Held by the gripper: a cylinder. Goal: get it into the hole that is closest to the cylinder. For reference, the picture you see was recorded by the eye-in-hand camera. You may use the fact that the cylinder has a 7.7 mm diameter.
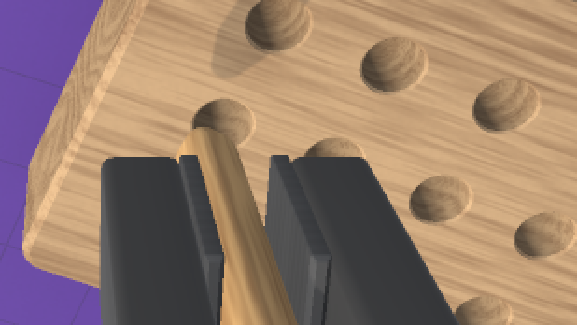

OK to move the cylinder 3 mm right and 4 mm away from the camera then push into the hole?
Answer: No. Swing the cylinder's tail end 3° left and 6° away from the camera, pivoting on its tip. Then make that move, and push it straight in.
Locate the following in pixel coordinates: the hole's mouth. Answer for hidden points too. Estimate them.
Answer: (223,125)
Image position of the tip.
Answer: (202,141)
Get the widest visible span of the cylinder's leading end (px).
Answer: 34 px
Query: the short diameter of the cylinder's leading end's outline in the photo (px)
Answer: 29 px
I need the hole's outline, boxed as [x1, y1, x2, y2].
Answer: [193, 100, 253, 150]
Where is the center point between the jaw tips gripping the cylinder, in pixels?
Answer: (228,227)
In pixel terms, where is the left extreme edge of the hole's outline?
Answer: (194,130)
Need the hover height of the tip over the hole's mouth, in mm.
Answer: 9 mm
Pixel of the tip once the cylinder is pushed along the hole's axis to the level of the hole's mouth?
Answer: (196,106)
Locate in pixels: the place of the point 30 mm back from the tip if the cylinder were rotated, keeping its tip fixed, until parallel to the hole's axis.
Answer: (230,303)
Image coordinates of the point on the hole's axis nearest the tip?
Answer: (230,161)
